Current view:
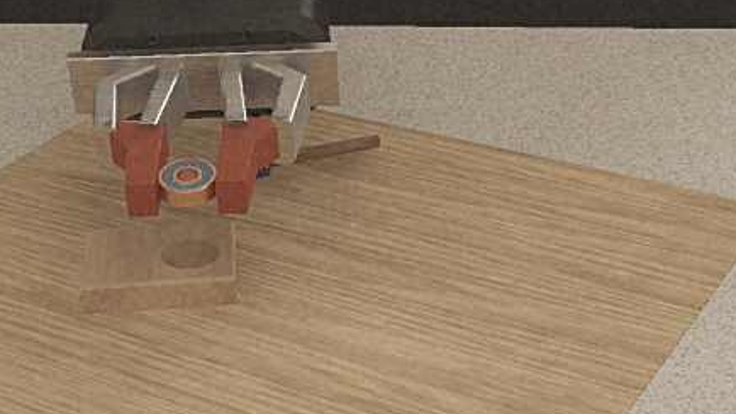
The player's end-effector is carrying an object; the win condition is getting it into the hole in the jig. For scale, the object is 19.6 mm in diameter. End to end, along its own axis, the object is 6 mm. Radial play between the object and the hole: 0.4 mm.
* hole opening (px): [190, 254]
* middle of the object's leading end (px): [189, 189]
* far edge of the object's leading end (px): [187, 173]
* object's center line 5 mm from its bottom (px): [187, 177]
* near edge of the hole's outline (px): [191, 268]
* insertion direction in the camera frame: [0.04, 0.89, 0.45]
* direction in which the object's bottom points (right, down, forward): [0.06, 0.82, 0.57]
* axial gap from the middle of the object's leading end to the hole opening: 29.8 mm
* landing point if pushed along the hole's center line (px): [195, 269]
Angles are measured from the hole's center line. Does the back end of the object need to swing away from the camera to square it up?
Yes
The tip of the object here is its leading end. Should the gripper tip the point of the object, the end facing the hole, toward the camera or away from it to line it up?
Toward the camera
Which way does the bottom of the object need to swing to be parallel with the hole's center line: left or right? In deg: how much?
left, 2°
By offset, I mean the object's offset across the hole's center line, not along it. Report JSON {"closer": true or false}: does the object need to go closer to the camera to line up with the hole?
{"closer": false}
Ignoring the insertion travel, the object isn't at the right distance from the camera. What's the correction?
Move it farther from the camera.
